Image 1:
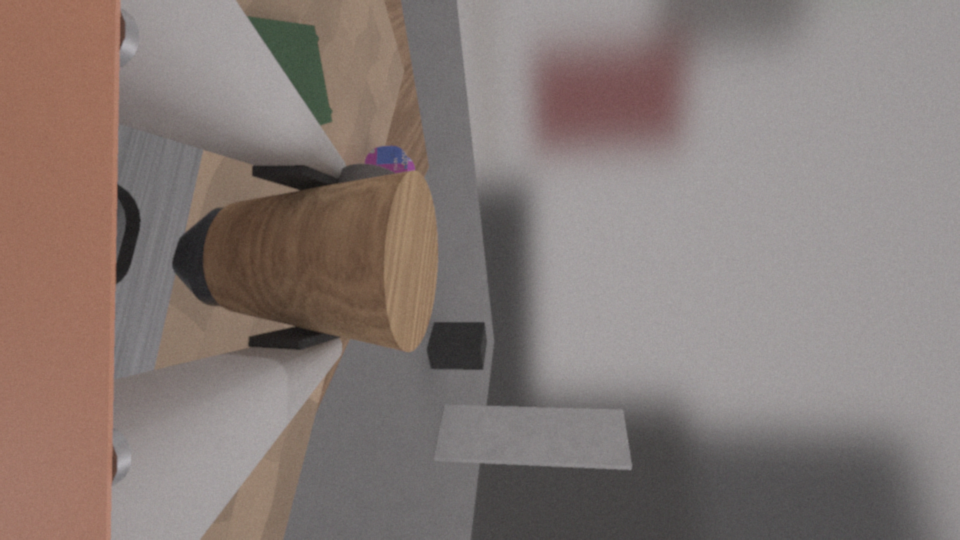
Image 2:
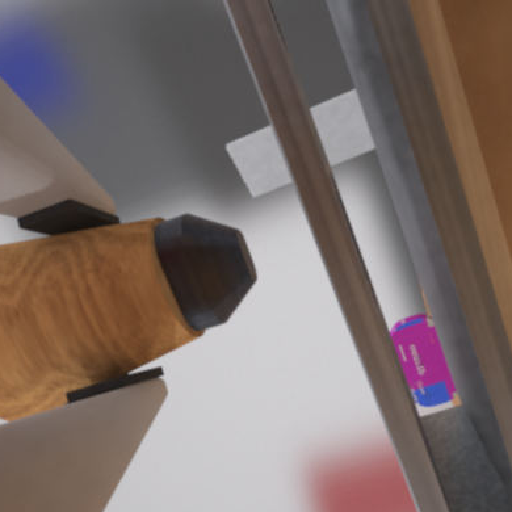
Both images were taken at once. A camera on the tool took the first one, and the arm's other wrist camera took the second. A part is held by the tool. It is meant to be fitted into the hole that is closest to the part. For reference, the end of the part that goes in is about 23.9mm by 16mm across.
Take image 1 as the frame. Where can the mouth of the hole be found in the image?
[103, 234]
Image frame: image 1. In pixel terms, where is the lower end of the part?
[186, 255]
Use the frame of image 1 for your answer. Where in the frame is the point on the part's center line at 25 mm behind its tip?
[281, 257]
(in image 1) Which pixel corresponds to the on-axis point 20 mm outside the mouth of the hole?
[180, 231]
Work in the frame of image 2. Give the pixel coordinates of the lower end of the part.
[247, 255]
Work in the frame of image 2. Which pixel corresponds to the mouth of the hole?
[332, 246]
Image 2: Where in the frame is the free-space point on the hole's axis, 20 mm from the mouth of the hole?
[235, 283]
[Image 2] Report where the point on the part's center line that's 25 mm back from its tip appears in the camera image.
[137, 292]
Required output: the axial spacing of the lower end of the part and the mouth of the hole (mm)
17.1
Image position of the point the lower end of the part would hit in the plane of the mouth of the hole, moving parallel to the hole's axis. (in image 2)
[326, 225]
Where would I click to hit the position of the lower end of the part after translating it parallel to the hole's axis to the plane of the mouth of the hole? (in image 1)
[124, 256]
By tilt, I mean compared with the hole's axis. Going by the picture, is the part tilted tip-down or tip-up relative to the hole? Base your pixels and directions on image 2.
tip-down
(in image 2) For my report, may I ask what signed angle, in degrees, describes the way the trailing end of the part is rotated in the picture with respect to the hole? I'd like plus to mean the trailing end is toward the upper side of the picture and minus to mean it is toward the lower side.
+2°
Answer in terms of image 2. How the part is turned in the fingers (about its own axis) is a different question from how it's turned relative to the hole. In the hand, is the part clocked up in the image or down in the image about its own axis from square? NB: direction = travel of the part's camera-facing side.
down
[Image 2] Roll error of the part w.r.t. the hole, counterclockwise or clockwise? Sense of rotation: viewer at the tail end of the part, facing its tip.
clockwise
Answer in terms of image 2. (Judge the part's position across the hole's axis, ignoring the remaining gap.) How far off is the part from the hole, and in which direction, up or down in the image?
4.3 mm up
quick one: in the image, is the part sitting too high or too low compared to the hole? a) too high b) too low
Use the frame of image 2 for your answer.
a
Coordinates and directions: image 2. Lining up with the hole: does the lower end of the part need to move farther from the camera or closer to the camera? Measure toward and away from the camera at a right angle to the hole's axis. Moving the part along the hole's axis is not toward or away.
closer
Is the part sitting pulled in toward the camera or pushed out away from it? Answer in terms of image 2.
Pushed out away from the camera, 6.2 mm.
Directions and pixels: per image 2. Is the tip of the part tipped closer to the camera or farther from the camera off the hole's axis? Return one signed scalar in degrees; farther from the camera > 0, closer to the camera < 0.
1
